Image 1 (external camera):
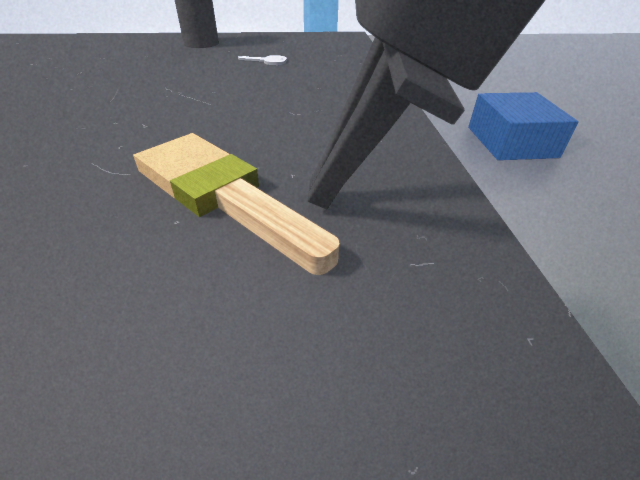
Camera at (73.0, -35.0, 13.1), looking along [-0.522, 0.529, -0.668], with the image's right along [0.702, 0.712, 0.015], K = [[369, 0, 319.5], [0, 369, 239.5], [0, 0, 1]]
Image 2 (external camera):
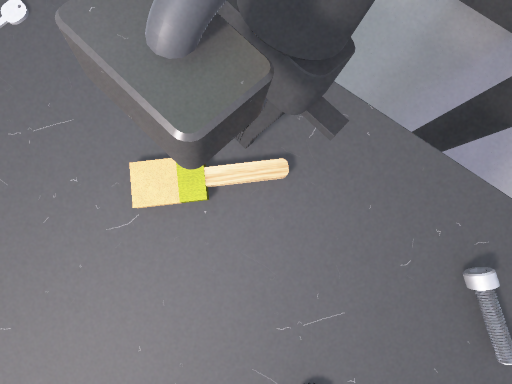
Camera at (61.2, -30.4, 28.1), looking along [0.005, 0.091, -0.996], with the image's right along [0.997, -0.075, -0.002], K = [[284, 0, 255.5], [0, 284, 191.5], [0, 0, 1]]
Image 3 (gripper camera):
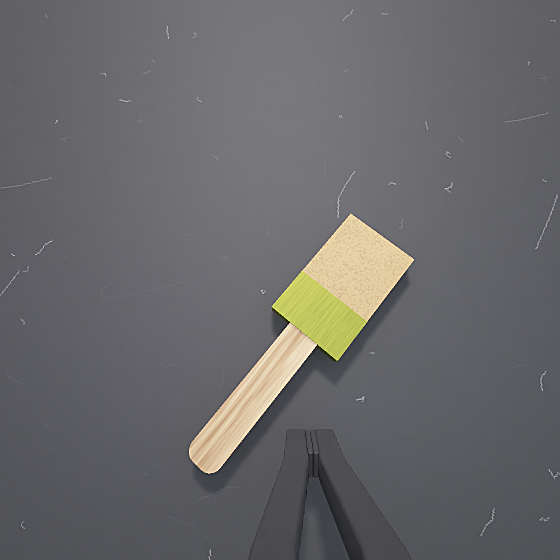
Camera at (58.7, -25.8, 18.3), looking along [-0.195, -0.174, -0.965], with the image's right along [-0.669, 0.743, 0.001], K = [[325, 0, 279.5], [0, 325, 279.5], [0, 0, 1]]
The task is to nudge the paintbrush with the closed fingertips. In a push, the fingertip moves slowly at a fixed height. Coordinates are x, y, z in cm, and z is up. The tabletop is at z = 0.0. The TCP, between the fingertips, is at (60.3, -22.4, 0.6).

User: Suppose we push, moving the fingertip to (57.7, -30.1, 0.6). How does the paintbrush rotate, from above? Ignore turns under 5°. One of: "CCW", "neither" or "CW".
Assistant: CW
